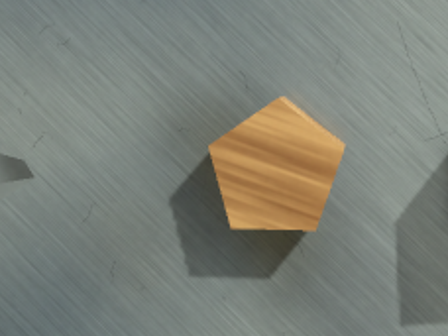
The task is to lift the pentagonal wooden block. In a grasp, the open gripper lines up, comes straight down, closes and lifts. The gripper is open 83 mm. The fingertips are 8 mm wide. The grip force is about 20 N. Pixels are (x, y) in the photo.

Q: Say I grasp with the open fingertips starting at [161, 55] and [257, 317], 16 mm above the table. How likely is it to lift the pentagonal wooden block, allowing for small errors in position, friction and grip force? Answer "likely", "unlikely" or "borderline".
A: unlikely
